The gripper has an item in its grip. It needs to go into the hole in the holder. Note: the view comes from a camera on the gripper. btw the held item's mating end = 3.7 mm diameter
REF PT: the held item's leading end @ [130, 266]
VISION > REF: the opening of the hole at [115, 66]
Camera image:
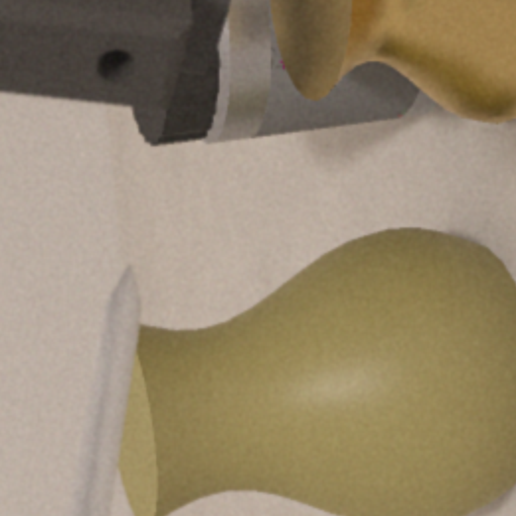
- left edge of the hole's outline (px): [95, 68]
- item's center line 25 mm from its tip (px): [97, 463]
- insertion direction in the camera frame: [-0.01, -0.83, 0.56]
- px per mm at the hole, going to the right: 9.1
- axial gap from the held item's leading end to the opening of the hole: 28 mm
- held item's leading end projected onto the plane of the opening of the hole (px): [118, 82]

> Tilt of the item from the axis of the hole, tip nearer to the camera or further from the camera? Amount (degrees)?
further, 1 degree

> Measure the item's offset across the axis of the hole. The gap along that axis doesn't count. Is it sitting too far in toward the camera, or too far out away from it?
Too far out away from it

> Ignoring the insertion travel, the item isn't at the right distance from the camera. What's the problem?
It's too far from the camera.

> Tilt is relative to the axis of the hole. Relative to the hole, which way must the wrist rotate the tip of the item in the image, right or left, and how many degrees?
Left, 9 degrees
